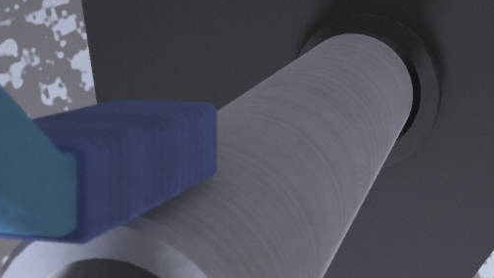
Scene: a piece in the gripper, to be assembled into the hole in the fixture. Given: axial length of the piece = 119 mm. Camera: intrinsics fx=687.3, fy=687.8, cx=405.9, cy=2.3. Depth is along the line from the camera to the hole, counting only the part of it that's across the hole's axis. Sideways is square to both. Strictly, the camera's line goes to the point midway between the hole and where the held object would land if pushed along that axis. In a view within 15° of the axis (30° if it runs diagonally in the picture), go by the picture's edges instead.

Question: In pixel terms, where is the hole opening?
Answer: (362, 91)
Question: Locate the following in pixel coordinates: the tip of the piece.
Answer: (354, 92)
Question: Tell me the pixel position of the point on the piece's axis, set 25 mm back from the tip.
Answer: (330, 117)
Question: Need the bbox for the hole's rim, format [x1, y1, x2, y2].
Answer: [307, 33, 420, 150]
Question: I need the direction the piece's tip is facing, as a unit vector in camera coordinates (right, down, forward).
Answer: [0.16, -0.13, 0.98]
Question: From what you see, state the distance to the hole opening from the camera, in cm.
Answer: 20.8 cm
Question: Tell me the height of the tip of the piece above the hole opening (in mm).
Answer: 11.3
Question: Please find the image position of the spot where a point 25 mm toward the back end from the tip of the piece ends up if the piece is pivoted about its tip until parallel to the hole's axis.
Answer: (327, 105)
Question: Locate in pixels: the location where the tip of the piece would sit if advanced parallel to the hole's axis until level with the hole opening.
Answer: (364, 87)
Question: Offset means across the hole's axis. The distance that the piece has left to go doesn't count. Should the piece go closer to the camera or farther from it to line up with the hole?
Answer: Farther
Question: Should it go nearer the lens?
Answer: No
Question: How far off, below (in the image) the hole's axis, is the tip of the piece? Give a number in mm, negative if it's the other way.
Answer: -1.0
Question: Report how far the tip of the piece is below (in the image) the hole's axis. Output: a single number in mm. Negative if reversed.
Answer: -1.0
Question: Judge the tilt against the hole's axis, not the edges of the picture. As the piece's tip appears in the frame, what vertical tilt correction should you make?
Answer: Tip tilted down
